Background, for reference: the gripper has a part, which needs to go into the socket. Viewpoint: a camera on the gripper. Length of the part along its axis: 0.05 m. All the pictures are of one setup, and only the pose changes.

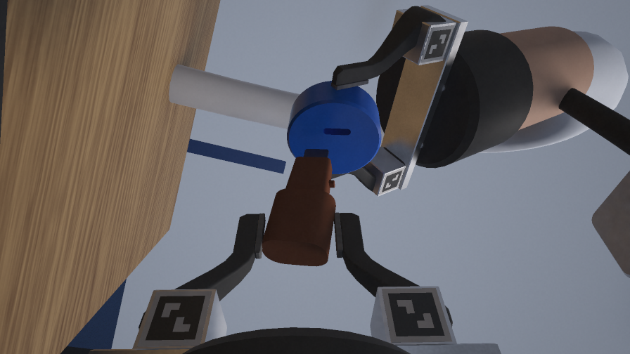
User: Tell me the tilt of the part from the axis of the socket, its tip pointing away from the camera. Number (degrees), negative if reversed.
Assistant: -6
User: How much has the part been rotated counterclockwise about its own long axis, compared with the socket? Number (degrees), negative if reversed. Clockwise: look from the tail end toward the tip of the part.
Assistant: 7
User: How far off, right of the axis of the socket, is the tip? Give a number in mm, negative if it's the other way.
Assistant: -8.2
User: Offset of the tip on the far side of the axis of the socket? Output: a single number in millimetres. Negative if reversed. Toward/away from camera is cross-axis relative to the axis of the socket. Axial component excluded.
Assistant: 5.6
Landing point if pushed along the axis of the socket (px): (317, 140)
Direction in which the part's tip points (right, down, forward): [0.16, -0.75, 0.64]

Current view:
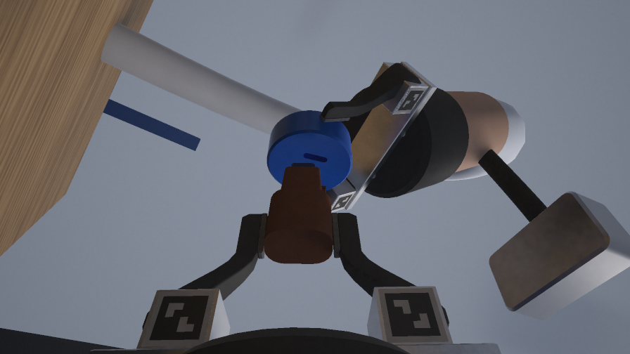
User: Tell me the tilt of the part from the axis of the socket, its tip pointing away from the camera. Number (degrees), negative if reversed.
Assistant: 9
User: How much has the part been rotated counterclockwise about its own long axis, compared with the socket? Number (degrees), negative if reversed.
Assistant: 17
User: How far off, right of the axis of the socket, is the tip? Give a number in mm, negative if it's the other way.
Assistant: -5.5
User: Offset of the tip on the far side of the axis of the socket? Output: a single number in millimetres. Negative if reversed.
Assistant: -5.5
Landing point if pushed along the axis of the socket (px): (303, 148)
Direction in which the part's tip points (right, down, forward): [0.01, -0.58, 0.81]

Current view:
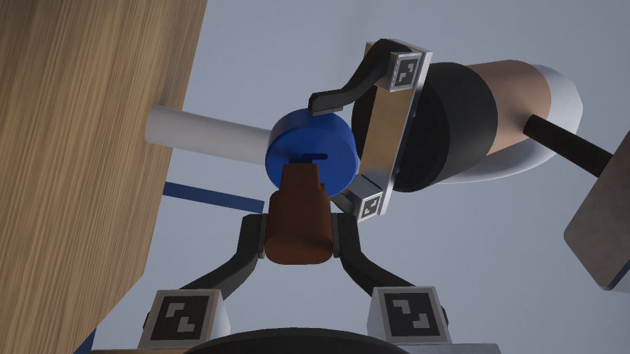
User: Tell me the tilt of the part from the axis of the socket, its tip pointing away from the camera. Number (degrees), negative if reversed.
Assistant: -2
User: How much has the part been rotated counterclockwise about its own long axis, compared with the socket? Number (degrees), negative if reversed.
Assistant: 1
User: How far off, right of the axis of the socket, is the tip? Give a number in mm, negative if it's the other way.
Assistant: -6.0
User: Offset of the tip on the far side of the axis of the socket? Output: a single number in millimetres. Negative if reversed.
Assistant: 1.7
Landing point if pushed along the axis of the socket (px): (300, 159)
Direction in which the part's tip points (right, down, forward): [-0.02, -0.64, 0.77]

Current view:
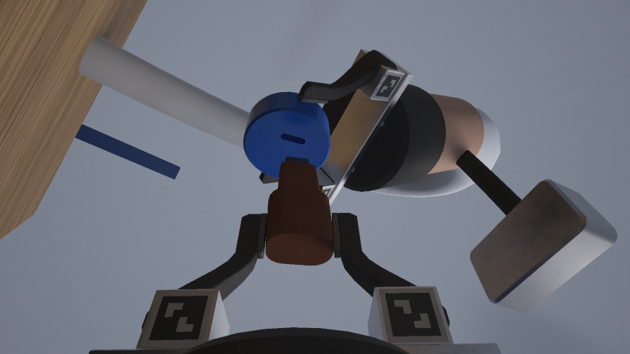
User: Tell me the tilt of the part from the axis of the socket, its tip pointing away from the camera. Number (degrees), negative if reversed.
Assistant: -1
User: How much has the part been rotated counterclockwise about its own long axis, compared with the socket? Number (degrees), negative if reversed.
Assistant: 8
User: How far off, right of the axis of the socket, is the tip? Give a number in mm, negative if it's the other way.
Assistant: 2.0
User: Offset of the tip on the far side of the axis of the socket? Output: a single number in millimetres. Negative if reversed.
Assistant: 0.6
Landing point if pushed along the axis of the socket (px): (297, 140)
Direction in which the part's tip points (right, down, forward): [-0.06, -0.65, 0.76]

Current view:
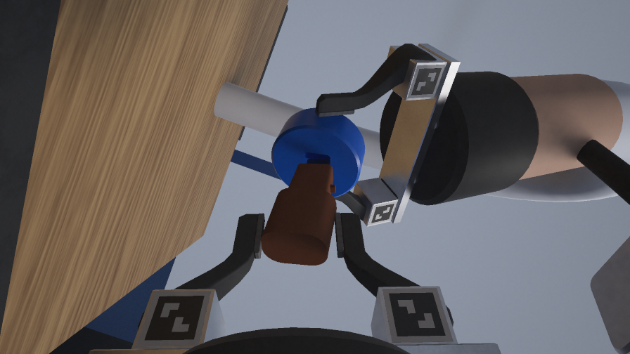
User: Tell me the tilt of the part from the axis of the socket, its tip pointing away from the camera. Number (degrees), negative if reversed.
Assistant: 1
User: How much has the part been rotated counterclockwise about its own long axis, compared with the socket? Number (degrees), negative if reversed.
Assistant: 6
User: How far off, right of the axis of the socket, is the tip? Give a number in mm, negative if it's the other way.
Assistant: 1.4
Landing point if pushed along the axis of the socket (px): (320, 157)
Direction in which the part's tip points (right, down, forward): [0.18, -0.63, 0.75]

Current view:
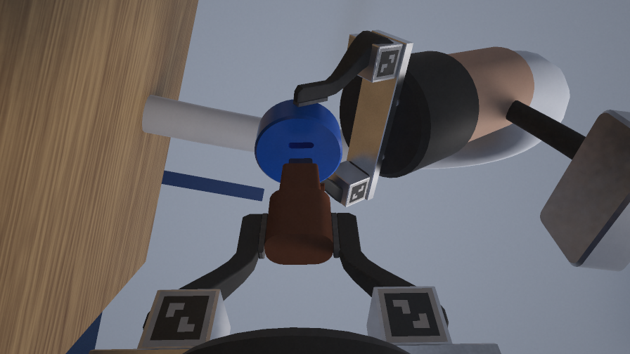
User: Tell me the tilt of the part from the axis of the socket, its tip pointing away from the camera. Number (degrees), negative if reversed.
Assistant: 0
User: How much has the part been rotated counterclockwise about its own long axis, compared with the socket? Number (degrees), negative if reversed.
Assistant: 0
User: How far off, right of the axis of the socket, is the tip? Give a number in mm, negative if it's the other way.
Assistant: 0.0
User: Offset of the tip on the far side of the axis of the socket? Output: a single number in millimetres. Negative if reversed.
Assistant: 0.0
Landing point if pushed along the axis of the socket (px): (300, 145)
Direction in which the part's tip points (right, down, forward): [-0.02, -0.64, 0.77]

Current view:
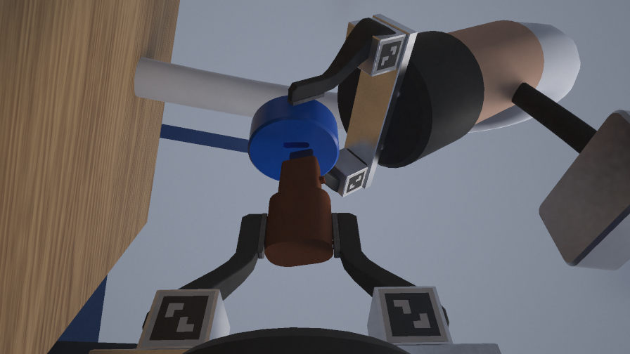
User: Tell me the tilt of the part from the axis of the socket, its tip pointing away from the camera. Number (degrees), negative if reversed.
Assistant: 0
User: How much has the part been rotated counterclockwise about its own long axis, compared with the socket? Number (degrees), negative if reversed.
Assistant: 14
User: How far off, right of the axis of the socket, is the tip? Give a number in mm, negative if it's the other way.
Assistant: 2.4
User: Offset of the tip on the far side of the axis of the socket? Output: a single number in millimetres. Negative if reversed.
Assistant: -1.3
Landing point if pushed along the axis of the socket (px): (301, 143)
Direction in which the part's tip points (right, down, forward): [-0.01, -0.74, 0.68]

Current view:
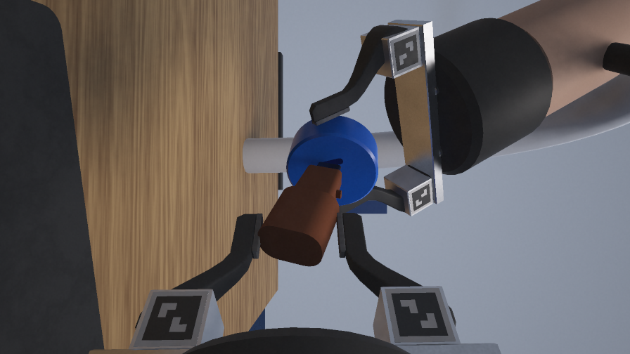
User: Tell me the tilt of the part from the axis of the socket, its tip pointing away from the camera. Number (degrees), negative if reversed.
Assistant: 1
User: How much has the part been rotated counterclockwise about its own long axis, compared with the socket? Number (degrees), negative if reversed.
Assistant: -20
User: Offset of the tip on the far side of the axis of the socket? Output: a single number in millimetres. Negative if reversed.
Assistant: 0.0
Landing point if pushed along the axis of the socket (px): (330, 163)
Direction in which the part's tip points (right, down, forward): [0.30, -0.57, 0.76]
